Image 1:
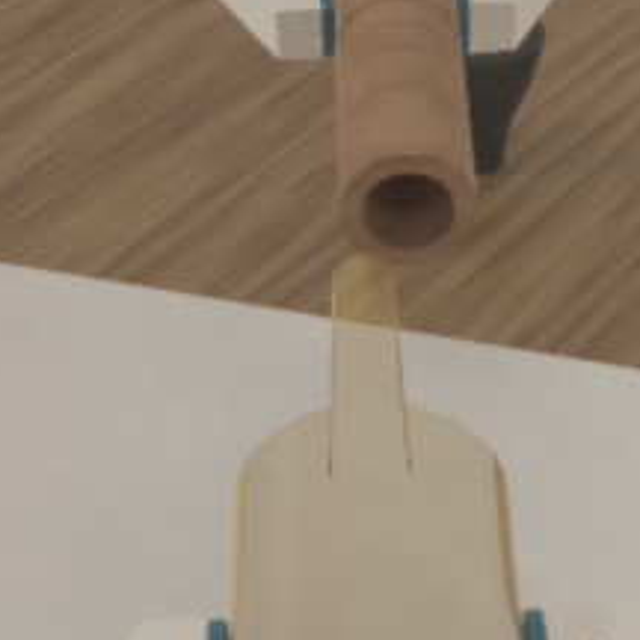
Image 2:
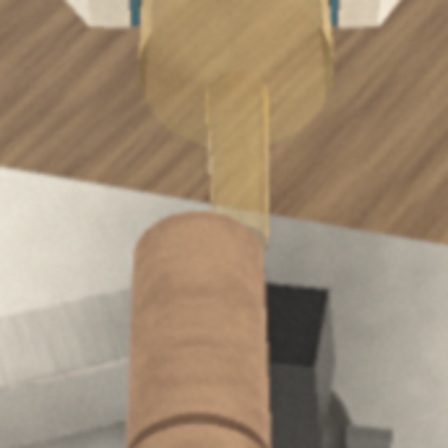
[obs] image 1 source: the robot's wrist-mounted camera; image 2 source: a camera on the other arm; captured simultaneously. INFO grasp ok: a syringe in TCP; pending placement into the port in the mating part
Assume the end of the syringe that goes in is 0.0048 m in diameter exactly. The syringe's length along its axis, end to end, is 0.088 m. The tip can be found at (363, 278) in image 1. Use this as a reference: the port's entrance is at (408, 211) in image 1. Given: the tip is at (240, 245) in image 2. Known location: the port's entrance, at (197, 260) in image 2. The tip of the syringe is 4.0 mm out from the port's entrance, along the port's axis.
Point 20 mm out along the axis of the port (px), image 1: (421, 421)
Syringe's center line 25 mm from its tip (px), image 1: (373, 563)
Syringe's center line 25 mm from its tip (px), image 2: (235, 38)
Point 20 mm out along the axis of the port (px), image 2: (197, 83)
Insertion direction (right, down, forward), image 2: [0.00, 0.74, -0.67]
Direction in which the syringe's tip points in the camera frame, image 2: [0.00, 0.74, -0.67]
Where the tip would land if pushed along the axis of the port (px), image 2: (241, 283)
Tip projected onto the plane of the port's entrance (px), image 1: (361, 240)
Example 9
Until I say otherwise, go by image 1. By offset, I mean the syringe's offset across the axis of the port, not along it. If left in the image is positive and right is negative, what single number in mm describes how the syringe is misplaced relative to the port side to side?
+3.1 mm
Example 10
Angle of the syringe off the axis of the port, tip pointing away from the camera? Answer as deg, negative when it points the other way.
0
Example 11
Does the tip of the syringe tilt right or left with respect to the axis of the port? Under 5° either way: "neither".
neither
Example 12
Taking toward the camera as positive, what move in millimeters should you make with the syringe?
2.1 mm
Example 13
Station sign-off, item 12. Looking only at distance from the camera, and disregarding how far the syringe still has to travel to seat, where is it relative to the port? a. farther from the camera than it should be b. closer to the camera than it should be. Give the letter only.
a
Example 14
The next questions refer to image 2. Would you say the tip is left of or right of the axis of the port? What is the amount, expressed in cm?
Right, 0.30 cm
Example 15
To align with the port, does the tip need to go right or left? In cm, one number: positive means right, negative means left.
-0.30
